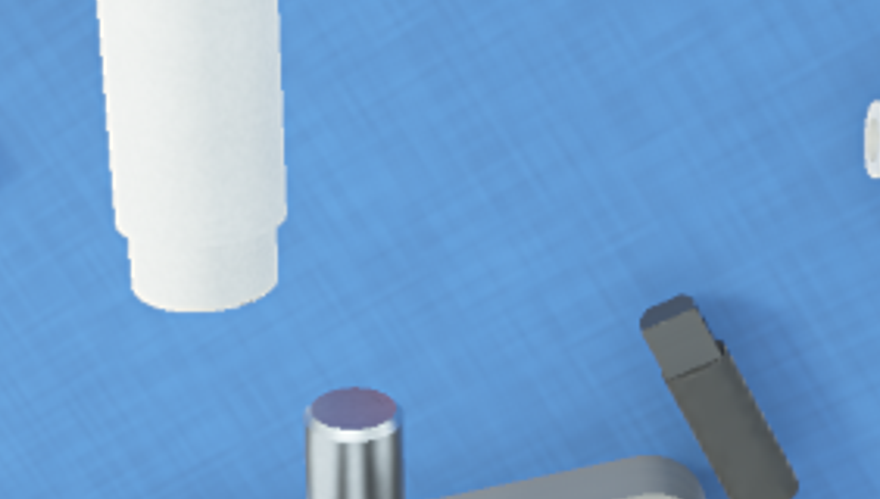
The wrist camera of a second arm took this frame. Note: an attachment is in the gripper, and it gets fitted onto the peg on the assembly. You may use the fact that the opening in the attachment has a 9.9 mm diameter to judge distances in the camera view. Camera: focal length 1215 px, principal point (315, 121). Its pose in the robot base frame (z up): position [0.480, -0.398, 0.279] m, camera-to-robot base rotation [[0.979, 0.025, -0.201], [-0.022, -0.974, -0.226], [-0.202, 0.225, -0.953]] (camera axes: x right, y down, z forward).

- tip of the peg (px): (353, 408)
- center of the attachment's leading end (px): (205, 282)
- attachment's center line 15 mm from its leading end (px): (198, 156)
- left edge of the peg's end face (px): (310, 410)
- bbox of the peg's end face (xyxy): [311, 387, 396, 430]
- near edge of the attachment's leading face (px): (203, 313)
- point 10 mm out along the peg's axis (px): (350, 306)
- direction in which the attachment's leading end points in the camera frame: [0.03, 0.96, 0.28]
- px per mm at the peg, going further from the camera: 5.6
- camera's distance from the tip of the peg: 11.2 cm
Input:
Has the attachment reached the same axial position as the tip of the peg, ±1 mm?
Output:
yes
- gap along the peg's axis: 0 mm
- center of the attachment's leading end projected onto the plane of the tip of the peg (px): (206, 283)
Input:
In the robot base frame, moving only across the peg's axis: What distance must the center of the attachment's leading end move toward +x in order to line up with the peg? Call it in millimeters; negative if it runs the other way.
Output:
21
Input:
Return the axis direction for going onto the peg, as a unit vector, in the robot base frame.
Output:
[0.00, -1.00, -0.05]
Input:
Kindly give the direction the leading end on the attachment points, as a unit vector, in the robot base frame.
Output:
[0.00, -1.00, -0.05]
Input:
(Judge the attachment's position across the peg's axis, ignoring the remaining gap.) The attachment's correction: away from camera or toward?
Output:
Toward the camera.
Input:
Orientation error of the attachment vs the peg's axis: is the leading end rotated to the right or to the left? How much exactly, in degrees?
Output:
0°
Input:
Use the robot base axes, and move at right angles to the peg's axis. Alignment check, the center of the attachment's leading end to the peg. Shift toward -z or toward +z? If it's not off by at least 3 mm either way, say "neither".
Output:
+z
